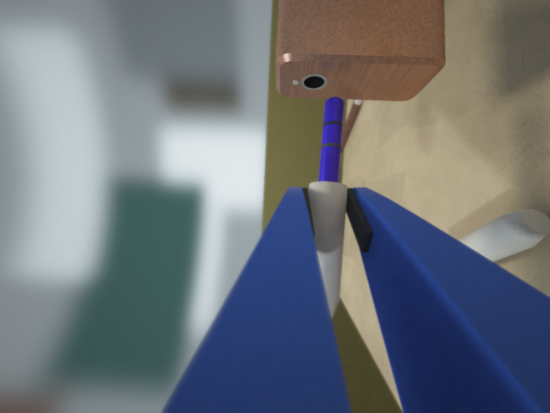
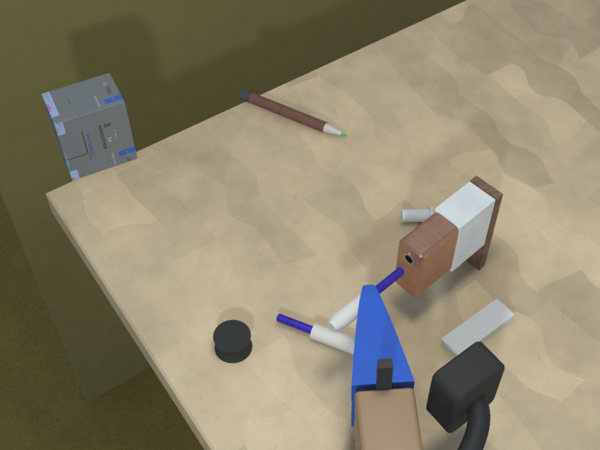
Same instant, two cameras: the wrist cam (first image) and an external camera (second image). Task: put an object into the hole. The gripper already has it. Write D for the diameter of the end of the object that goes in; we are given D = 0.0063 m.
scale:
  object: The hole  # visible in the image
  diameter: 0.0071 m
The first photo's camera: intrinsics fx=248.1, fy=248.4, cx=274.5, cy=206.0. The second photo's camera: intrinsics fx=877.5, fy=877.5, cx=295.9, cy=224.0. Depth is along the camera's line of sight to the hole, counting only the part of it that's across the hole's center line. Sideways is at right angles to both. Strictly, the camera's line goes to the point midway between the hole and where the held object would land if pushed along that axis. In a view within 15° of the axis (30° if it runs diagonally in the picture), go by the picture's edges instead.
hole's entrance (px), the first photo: (314,82)
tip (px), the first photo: (334,100)
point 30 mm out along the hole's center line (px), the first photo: (310,167)
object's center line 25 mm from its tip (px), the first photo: (329,171)
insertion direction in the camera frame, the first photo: [0.05, -0.99, 0.10]
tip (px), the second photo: (402,270)
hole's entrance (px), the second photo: (408,259)
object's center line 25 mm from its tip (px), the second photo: (378,289)
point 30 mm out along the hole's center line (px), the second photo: (379,282)
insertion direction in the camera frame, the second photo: [0.74, -0.53, 0.42]
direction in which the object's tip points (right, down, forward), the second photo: [0.72, -0.51, 0.46]
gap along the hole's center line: 6.3 mm
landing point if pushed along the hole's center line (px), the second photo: (408,265)
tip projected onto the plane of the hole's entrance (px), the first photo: (335,82)
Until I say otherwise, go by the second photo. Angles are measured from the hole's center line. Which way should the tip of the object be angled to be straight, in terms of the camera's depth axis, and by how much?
Toward the camera, 3.0°
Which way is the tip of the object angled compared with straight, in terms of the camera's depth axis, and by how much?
Away from the camera, 3.0°
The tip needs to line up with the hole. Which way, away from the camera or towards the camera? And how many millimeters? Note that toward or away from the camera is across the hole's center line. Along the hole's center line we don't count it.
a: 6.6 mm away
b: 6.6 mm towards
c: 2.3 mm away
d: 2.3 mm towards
b
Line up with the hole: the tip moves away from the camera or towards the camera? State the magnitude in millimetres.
6.6 mm towards
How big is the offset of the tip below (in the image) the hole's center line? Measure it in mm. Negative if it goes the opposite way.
3.1
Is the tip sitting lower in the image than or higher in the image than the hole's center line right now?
lower
